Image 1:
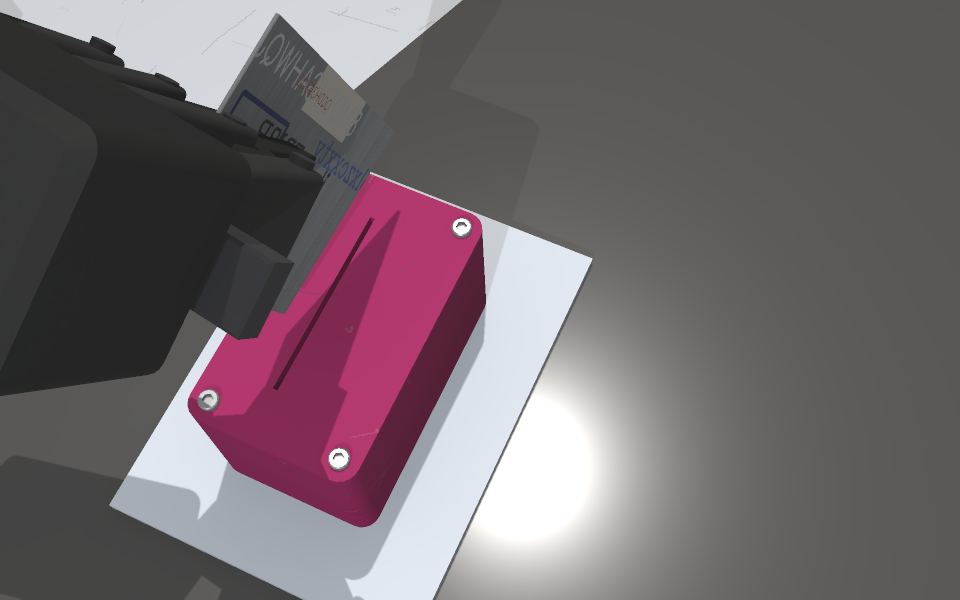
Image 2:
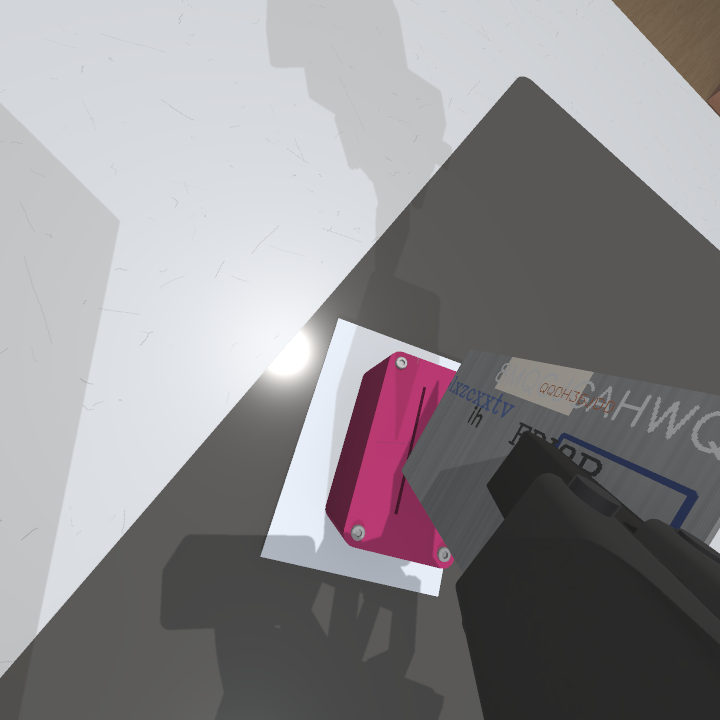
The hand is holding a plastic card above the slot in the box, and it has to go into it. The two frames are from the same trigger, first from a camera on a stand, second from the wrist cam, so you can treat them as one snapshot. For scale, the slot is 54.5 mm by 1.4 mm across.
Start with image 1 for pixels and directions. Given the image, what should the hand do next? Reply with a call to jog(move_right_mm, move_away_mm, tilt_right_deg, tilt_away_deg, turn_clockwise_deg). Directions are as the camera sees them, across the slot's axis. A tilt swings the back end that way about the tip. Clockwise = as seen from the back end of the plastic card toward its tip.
jog(-9.4, -11.1, 14, 16, -9)
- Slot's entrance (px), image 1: x=325, y=300
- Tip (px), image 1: x=338, y=222
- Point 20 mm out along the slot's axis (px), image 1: x=313, y=266
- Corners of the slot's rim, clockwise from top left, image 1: x=368, y=219, x=373, y=221, x=279, y=387, x=274, y=385
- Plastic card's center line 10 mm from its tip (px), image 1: x=326, y=215
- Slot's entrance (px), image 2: x=411, y=447
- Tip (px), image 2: x=435, y=410
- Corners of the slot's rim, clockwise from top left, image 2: x=423, y=388, x=425, y=389, x=397, y=512, x=394, y=511
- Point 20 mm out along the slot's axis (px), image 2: x=432, y=448
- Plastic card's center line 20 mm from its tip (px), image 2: x=458, y=427
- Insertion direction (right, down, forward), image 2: [-0.26, 0.22, 0.94]
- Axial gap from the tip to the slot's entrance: 17.8 mm
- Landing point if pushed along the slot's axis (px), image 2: x=416, y=413
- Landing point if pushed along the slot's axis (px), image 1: x=347, y=254
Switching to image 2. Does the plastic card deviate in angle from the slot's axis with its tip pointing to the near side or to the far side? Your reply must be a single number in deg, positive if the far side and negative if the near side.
7
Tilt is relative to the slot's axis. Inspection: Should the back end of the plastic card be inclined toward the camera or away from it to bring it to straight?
The back end should be inclined 7° away from the camera.
